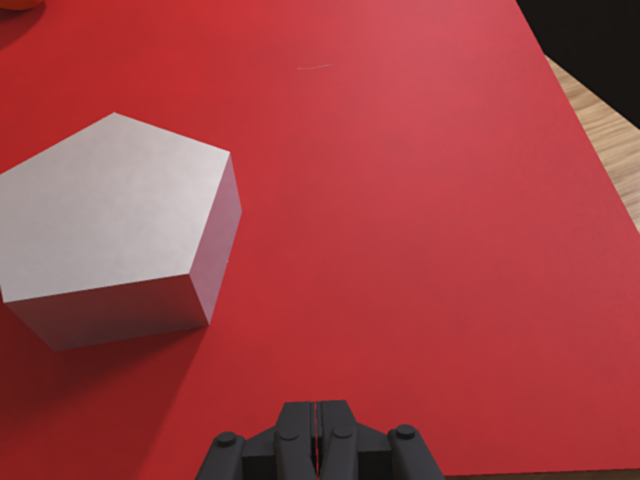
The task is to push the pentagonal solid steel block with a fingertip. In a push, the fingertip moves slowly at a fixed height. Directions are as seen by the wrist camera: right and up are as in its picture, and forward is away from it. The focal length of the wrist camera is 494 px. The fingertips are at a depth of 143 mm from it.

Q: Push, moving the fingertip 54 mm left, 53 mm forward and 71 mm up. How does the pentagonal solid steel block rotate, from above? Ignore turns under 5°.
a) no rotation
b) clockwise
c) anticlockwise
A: c

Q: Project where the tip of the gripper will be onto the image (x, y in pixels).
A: [179, 194]

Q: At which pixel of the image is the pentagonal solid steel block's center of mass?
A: [122, 227]

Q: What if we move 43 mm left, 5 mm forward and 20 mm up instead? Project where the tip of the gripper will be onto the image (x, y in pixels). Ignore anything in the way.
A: [170, 349]

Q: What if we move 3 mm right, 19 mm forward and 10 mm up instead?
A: [326, 372]

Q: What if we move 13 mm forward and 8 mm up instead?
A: [316, 383]

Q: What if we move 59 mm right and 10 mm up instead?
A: [519, 389]
